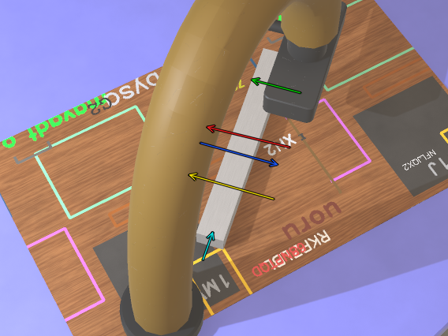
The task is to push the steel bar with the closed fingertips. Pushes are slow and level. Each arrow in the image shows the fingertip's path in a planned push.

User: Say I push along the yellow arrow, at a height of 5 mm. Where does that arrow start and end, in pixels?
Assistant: From [273, 199] to [189, 174]

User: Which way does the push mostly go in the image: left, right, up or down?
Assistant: left

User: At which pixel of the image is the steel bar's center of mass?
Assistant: [244, 144]

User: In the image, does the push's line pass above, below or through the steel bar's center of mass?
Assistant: Below it

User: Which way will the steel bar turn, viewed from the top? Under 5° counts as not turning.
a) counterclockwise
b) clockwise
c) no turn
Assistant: b
